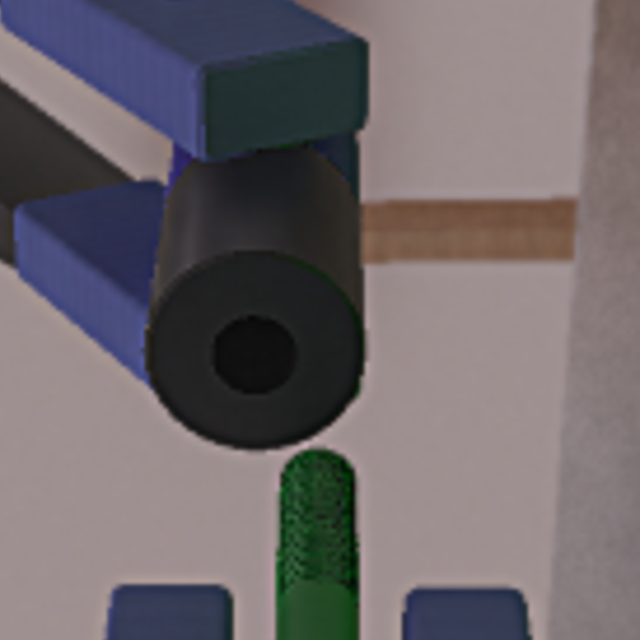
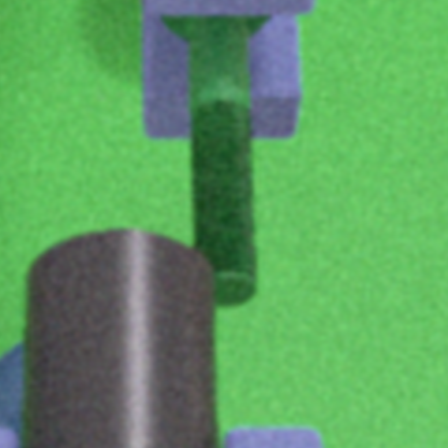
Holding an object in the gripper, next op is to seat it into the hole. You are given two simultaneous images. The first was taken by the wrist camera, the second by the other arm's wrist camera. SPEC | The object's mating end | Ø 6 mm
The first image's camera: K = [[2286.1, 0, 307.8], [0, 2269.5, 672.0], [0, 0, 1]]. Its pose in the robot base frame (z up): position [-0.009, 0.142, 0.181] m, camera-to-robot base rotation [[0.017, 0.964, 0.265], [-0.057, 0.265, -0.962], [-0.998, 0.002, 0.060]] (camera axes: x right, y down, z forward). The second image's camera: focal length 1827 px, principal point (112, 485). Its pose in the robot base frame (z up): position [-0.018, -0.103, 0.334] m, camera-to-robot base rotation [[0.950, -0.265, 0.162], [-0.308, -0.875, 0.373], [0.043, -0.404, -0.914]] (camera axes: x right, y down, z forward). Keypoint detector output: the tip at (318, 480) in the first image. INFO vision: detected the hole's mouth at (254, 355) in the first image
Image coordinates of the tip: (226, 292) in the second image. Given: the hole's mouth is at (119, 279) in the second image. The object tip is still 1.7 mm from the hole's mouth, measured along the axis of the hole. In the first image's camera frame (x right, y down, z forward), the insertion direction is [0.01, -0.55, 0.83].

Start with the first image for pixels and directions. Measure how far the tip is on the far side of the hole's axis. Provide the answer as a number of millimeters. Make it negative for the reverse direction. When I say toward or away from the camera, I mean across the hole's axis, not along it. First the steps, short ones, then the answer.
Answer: The first image: tip at (318, 480), hole at (254, 355)
The second image: tip at (226, 292), hole at (119, 279)
Let g be the gap along the axis, d the offset away from the first image's camera, and s the offset to the right in the first image
s ≈ 5.0 mm
In the first image it looks 9.1 mm out along the axis: 0.43 g + 0.9 d - 0.03 s = 9.1
In the second image it looks -1.2 mm out along the axis: 0.84 g + 0.01 d - 0.54 s = -1.2
Solving: g = 1.7 mm, d = 9.5 mm
=> 9.5

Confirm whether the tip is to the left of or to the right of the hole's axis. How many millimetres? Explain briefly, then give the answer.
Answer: Tip at (318, 480), hole at (254, 355)
Gap along the axis ≈ 1.7 mm
Pushed straight in, it lands at (318, 469)
Its miss has a component of 66.4 px right
Scale that way ≈ 13.26 px/mm
Offset = 66.4 / 13.26 = 5.0 mm
=> 5.0 mm right
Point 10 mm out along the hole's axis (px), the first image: (251, 416)
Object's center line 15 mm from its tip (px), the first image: (317, 581)
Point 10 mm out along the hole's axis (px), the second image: (119, 185)
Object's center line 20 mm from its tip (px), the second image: (220, 113)
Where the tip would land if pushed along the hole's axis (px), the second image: (226, 308)

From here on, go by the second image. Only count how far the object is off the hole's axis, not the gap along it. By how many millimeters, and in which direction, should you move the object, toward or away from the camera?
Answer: 5.2 mm toward the camera

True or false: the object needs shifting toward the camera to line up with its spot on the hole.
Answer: True
